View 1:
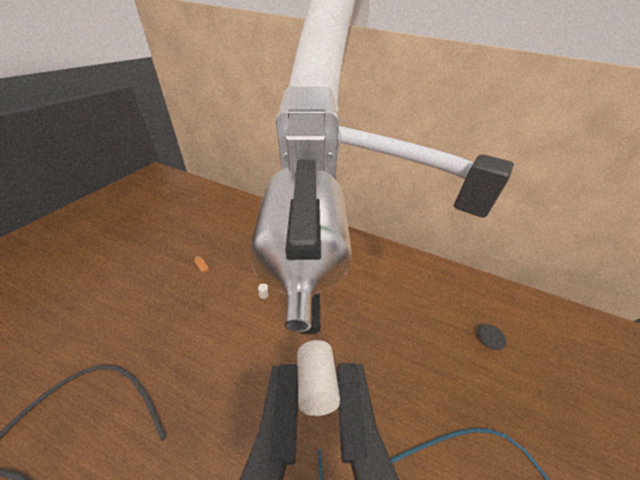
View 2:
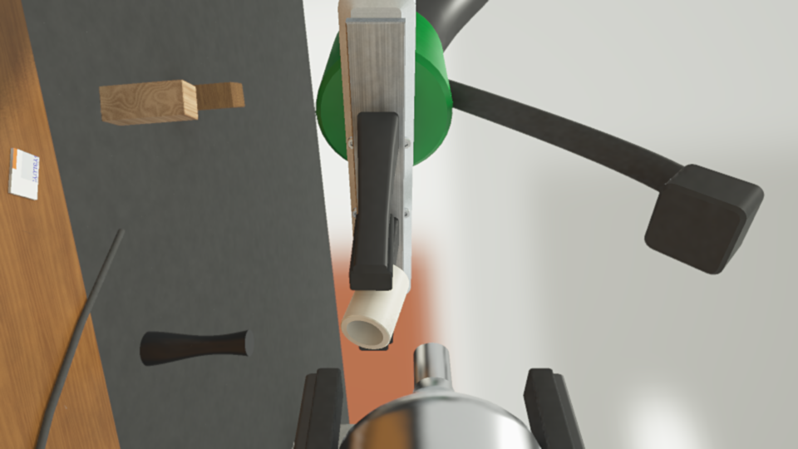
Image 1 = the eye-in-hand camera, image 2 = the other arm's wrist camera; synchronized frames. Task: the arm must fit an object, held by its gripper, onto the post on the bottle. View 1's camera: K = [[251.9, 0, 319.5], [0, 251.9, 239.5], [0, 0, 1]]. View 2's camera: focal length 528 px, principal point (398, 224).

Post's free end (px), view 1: (297, 325)
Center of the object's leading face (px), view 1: (314, 351)
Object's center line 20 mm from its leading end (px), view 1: (319, 398)
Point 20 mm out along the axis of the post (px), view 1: (295, 381)
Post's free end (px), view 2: (431, 354)
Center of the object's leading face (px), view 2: (364, 333)
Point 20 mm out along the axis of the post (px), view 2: (428, 305)
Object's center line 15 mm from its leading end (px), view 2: (379, 295)
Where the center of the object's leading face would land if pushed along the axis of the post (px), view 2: (364, 339)
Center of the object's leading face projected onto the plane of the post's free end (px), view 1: (314, 346)
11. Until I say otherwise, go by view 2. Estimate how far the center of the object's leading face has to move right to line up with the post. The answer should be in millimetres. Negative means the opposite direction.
19.4
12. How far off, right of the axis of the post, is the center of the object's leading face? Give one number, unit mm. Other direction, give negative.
-19.4
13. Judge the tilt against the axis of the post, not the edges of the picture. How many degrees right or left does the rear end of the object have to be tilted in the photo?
15° left.
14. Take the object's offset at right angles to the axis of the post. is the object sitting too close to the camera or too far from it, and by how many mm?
too close to the camera, 6.4 mm
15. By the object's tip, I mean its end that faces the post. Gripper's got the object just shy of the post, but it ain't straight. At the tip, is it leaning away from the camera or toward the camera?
Away
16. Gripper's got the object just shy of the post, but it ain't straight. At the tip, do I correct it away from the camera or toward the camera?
Toward
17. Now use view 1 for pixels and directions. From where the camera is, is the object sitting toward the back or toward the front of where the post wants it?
back
